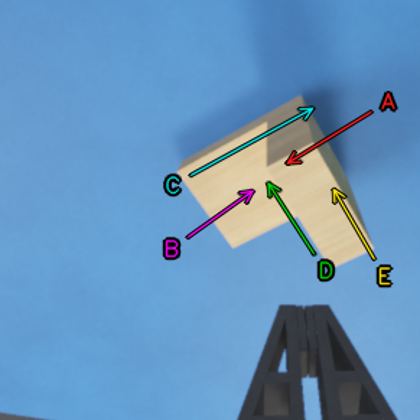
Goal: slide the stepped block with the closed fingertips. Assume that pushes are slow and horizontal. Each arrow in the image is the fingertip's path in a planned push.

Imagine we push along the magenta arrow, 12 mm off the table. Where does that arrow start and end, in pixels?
From [187, 237] to [252, 191]

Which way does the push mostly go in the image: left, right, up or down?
right

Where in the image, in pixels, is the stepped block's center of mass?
[289, 177]

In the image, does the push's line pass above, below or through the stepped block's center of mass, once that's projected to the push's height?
Through it

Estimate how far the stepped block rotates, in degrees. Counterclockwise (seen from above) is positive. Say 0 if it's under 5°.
0
